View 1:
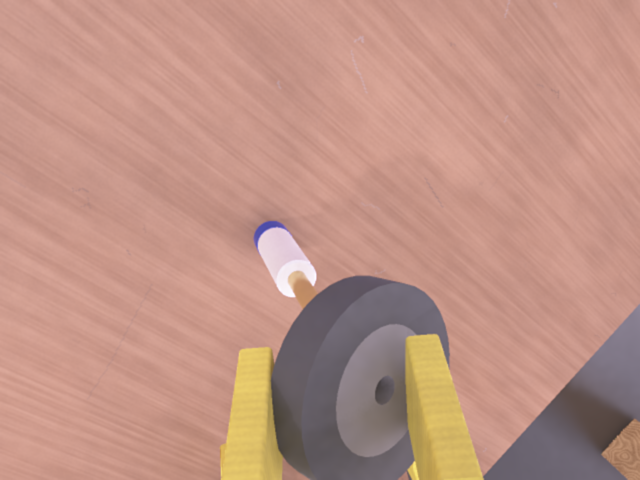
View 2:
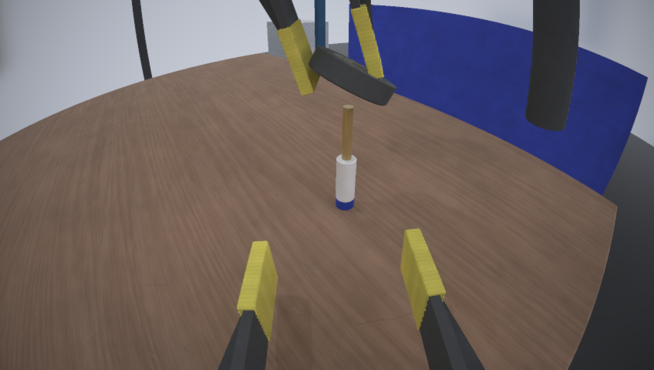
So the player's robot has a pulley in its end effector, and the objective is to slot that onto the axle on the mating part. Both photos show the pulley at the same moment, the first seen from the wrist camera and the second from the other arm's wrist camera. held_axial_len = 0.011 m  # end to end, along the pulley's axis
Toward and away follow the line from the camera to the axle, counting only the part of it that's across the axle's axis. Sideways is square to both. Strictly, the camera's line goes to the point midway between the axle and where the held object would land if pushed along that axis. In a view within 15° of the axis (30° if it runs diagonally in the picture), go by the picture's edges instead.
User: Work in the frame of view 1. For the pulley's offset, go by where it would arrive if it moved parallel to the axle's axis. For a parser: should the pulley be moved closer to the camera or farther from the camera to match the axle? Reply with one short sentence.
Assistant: It should be moved closer to the camera.
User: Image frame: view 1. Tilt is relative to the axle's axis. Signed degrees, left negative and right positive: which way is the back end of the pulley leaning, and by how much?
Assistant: +27°
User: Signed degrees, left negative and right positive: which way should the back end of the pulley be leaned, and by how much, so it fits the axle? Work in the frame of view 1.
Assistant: -27°
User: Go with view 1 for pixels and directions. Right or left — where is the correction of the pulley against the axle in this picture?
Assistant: Right
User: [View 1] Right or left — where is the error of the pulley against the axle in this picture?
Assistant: Left
